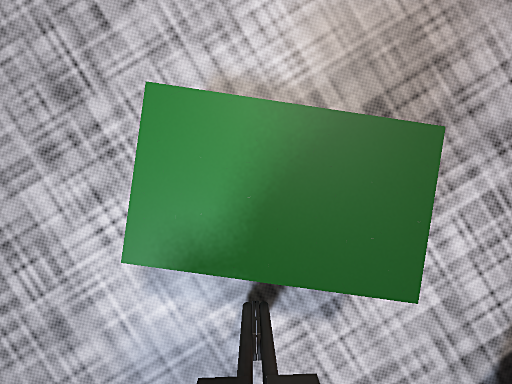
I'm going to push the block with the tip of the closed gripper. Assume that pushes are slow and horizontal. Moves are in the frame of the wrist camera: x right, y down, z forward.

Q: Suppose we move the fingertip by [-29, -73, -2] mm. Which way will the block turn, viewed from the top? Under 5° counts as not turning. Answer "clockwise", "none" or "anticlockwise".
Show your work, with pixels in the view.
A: The push goes from [255, 311] to [199, 170].
In the view, it goes mostly up.
The center of mass is at [276, 192].
The push's line passes left of the center of mass.
Pushing up, left of the center of mass, turns it clockwise.
Answer: clockwise
